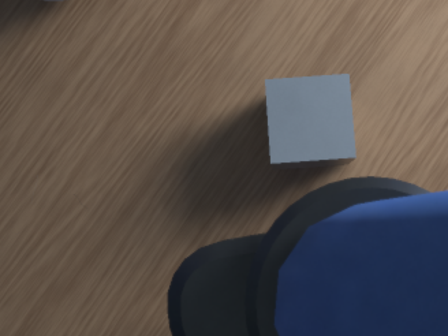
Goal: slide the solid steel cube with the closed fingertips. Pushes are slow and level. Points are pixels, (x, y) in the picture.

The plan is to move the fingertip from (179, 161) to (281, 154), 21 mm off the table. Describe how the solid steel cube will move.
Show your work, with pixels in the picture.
In the picture, it goes mostly right.
The center of mass is at (308, 124).
The push's line passes below the center of mass.
Pushing right, below the center of mass, turns it counterclockwise.
Answer: It slides, and turns counterclockwise by about 15° (seen from above).
